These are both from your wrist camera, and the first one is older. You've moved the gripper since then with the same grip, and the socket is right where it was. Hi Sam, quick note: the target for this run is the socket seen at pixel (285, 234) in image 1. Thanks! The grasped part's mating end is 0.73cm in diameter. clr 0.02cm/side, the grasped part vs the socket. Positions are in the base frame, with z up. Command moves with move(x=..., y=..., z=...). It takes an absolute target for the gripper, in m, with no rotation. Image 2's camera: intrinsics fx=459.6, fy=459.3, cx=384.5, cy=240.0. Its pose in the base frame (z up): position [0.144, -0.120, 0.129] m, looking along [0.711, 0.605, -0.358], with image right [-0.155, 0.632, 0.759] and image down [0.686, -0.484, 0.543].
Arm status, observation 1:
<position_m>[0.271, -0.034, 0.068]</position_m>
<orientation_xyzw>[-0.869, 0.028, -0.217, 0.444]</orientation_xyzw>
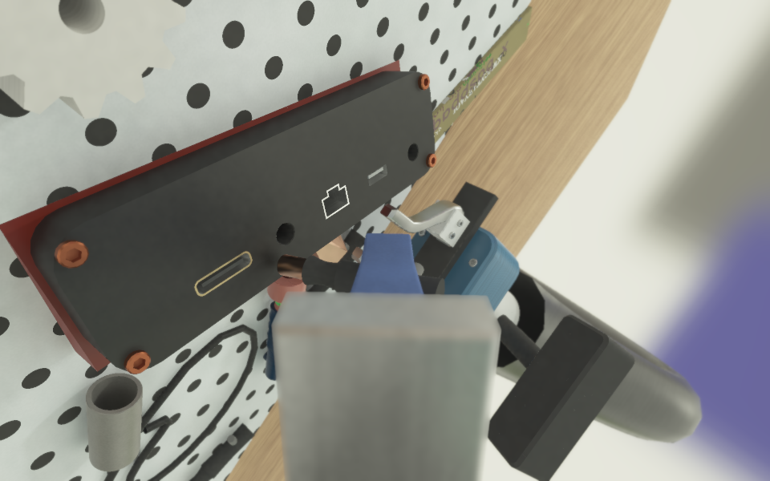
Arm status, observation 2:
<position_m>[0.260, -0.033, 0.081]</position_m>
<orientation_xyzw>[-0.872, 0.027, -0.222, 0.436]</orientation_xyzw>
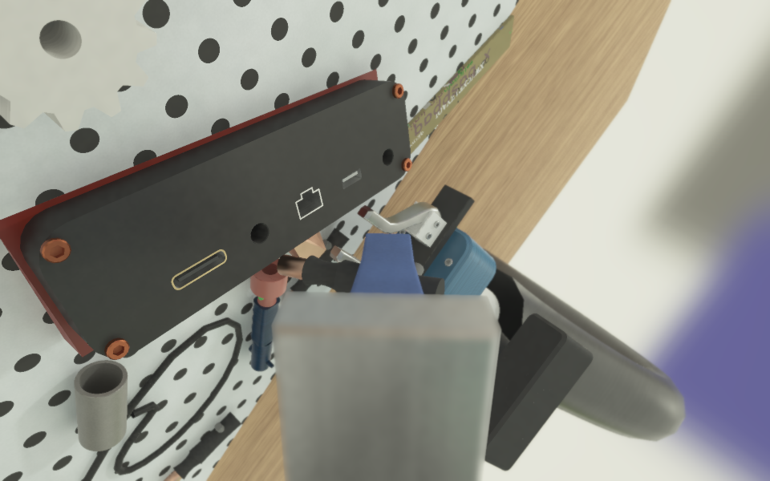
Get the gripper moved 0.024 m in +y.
move(x=0.260, y=-0.009, z=0.081)
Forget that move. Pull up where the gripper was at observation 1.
[0.271, -0.034, 0.068]
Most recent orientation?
[-0.872, 0.027, -0.222, 0.436]
